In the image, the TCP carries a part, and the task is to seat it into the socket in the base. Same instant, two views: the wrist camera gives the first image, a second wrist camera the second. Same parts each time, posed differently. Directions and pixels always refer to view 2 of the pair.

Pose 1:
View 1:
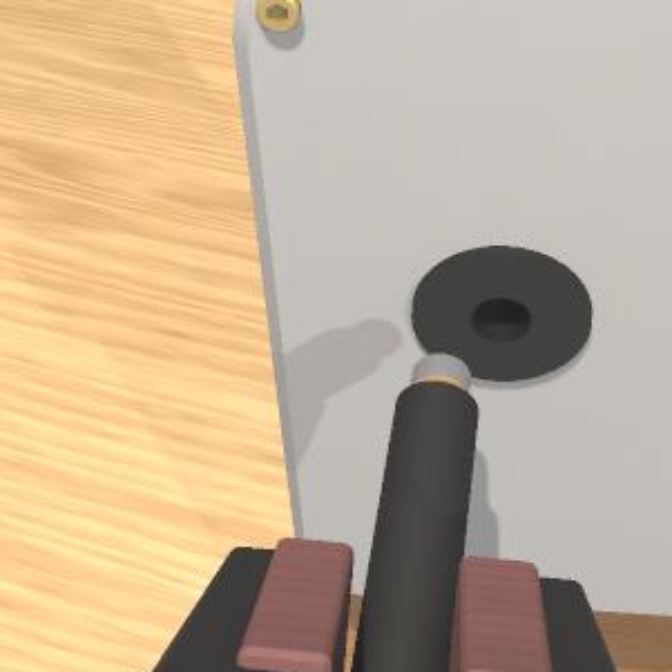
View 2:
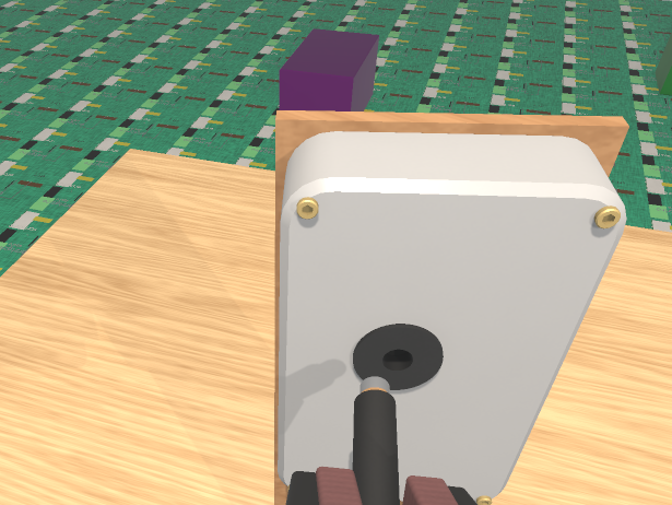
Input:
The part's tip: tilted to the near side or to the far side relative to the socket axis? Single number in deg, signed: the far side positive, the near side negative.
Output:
1
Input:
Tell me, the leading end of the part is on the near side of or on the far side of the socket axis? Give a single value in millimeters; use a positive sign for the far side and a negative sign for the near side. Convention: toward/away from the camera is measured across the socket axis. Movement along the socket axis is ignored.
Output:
-3.8

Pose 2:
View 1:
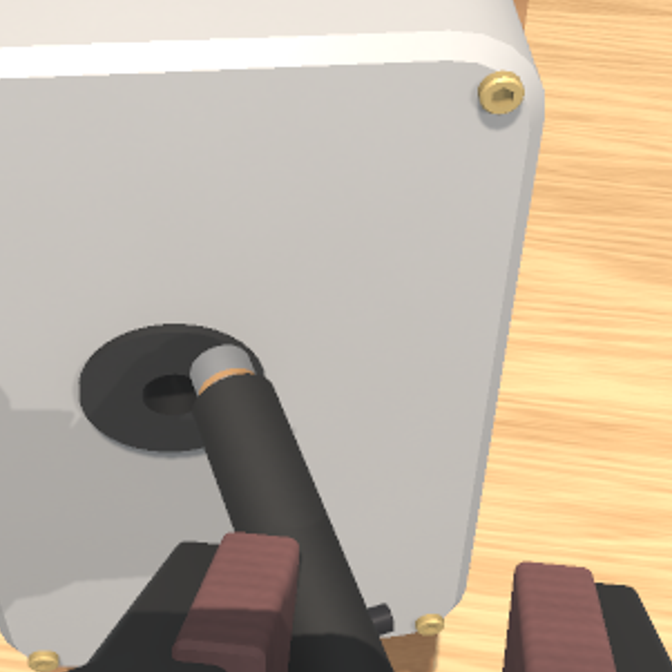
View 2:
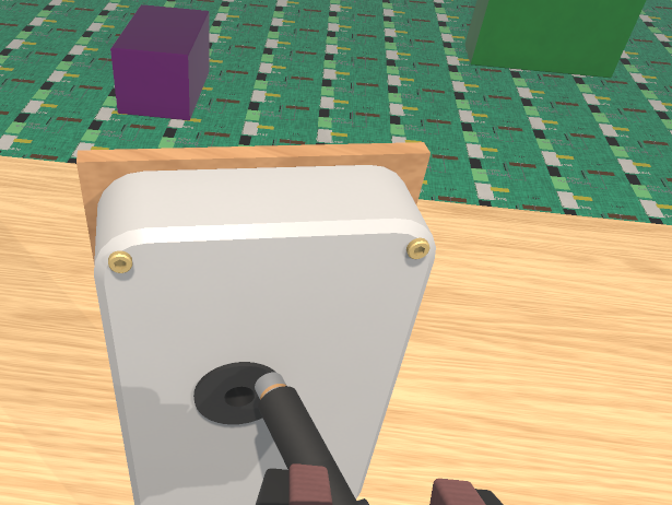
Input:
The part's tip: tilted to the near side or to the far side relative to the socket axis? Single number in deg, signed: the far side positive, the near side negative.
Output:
-4
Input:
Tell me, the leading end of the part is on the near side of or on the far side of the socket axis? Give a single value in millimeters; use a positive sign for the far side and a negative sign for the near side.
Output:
-8.9

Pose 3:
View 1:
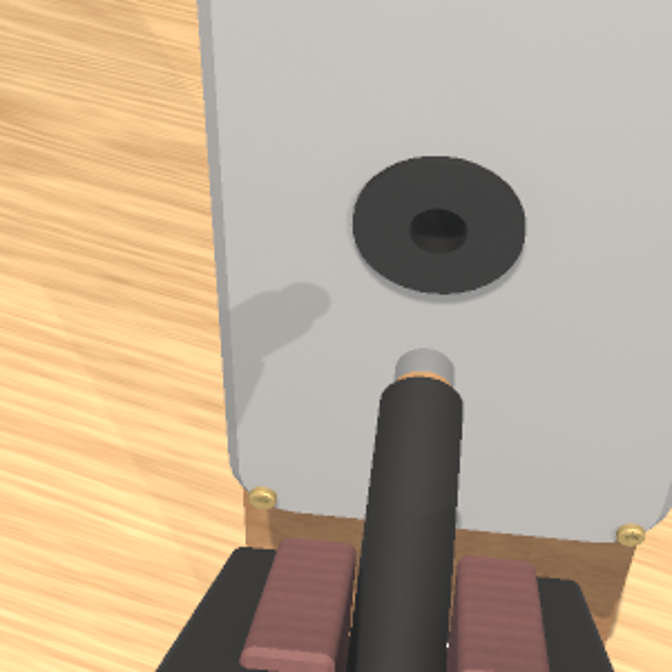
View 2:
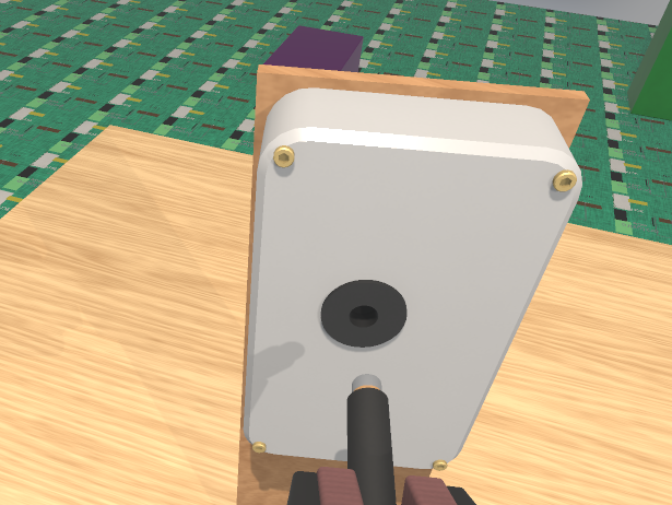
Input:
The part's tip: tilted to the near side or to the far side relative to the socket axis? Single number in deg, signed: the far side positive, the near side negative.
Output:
0
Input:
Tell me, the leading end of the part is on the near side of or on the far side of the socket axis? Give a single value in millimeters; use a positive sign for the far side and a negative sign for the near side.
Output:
0.0

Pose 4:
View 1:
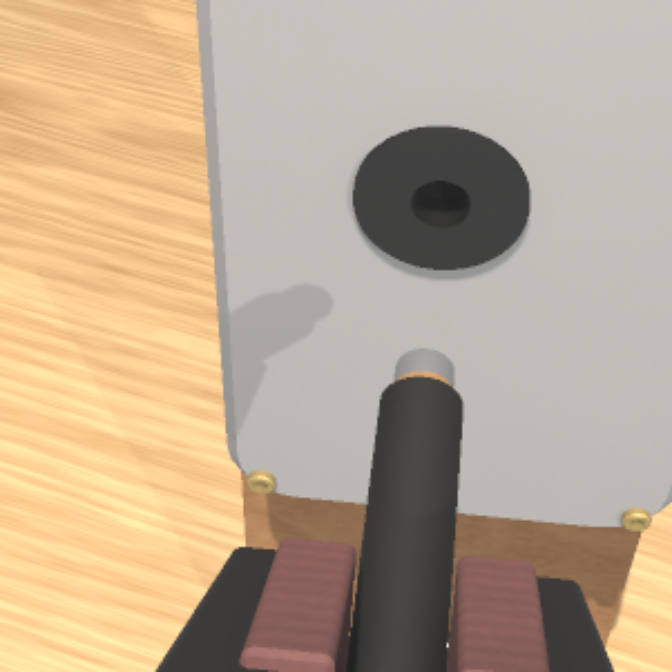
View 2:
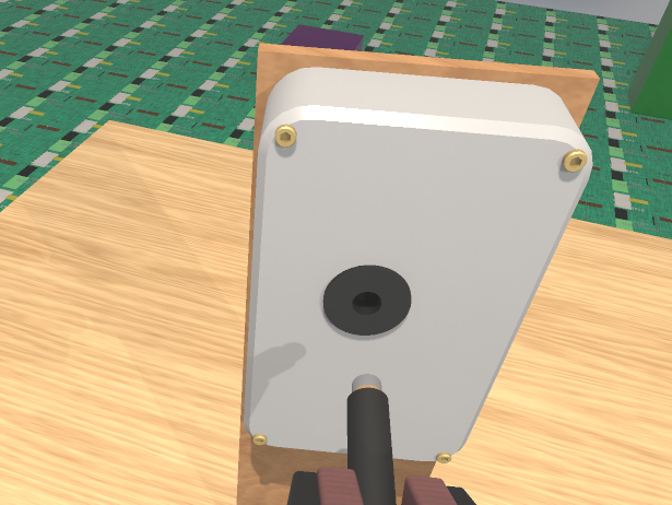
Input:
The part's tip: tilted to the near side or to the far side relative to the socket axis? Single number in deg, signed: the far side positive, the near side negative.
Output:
0
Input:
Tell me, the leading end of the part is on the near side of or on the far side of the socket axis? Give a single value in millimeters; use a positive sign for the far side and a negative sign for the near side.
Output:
4.5

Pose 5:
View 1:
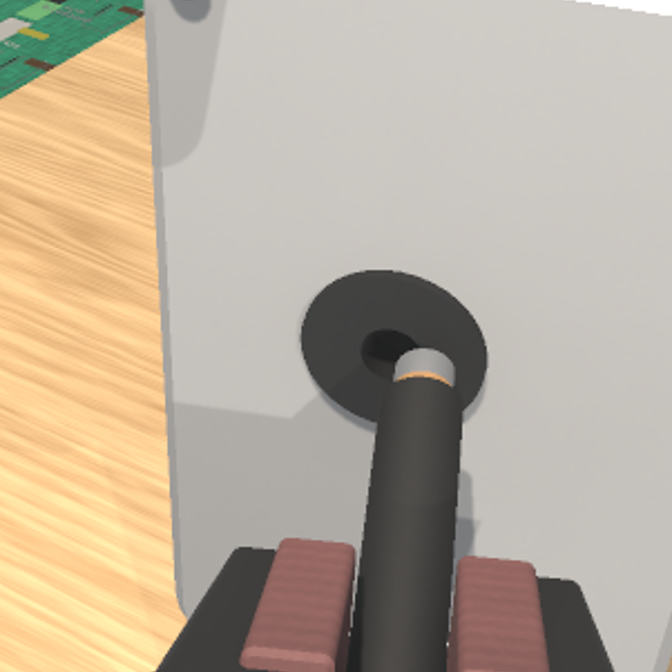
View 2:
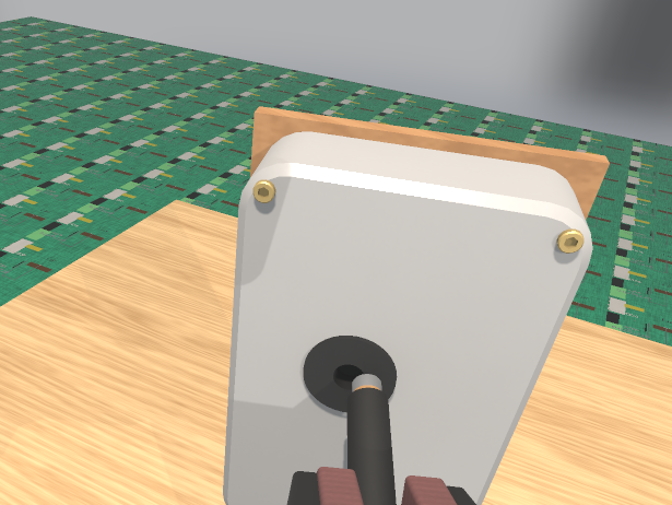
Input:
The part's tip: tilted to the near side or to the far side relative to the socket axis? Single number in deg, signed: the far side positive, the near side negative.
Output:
-8
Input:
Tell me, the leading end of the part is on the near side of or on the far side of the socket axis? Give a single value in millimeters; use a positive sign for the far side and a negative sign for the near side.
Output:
-0.4
